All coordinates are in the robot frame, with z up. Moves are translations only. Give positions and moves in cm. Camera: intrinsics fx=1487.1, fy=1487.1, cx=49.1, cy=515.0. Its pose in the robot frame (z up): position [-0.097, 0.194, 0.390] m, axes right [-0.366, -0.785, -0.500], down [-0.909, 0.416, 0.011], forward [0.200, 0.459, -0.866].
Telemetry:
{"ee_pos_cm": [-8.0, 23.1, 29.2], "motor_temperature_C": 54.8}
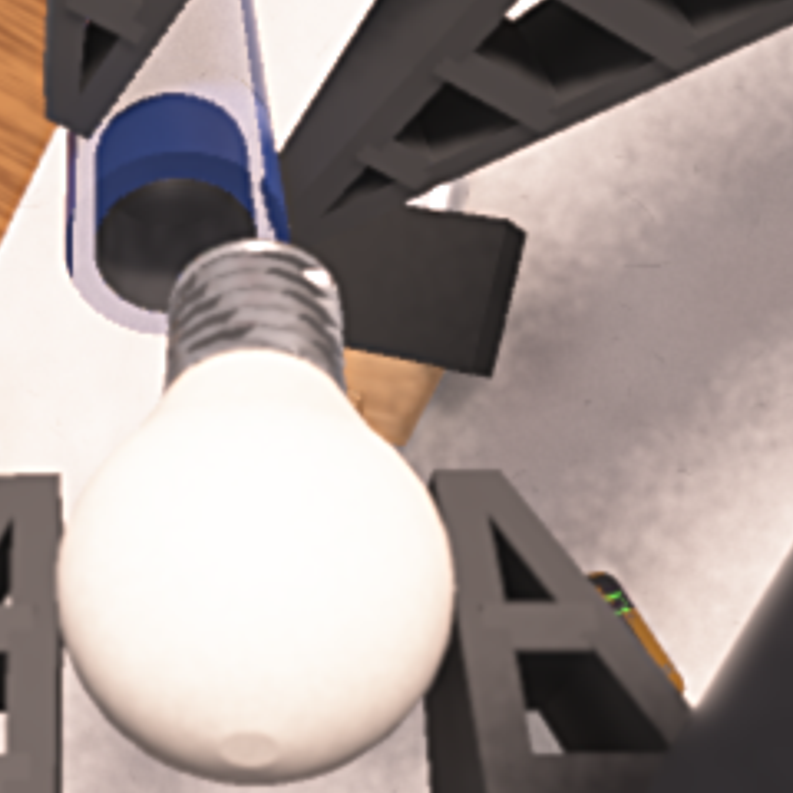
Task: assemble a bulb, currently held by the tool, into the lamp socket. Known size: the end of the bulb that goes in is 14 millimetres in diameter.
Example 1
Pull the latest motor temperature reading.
54.8 C
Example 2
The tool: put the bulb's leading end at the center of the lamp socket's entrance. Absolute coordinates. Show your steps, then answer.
Now at [-8.0, 23.1, 29.2]
Move by [1.1, 0.7, -0.9]
x: -8.0 + 1.1 = -6.9
y: 23.1 + 0.7 = 23.8
z: 29.2 - 0.9 = 28.3
Answer: [-6.9, 23.8, 28.3]
